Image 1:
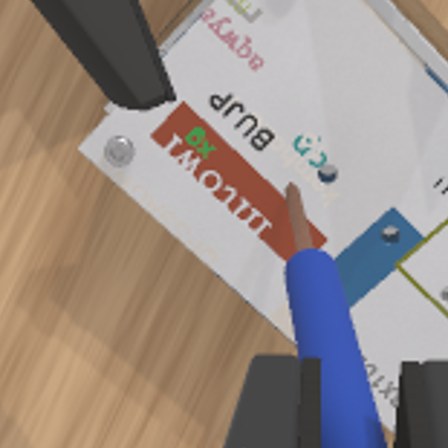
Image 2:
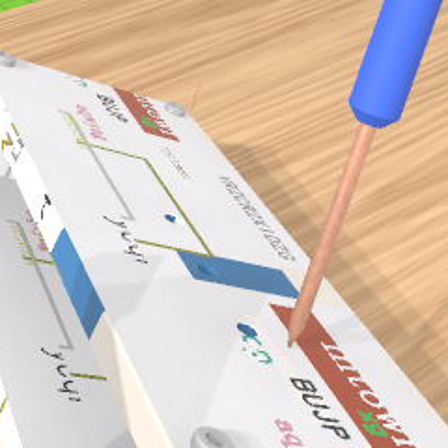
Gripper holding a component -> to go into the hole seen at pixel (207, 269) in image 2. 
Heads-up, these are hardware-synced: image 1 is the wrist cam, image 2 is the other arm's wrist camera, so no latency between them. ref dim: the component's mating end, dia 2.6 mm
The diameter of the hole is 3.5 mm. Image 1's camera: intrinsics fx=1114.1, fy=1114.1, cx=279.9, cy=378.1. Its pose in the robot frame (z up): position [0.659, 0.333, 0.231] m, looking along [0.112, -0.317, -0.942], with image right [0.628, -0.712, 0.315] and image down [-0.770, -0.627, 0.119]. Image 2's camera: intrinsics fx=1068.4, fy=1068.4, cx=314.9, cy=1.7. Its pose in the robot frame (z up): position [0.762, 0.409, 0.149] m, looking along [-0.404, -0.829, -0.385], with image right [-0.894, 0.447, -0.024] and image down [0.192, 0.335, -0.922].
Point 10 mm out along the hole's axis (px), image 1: (392, 257)
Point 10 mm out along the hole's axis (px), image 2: (233, 217)
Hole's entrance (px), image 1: (390, 236)
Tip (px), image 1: (290, 183)
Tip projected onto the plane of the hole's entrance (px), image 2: (288, 348)

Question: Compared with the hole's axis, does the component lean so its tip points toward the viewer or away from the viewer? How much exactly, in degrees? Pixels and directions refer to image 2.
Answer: Toward, 1°
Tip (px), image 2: (288, 347)
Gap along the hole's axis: 0 mm
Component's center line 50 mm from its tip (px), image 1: (318, 307)
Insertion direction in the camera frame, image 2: [-0.44, 0.89, 0.13]
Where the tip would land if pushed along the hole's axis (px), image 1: (290, 183)

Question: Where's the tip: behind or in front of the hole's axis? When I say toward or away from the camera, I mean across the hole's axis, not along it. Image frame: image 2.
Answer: In front

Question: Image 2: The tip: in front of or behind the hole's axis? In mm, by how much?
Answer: In front, 12 mm
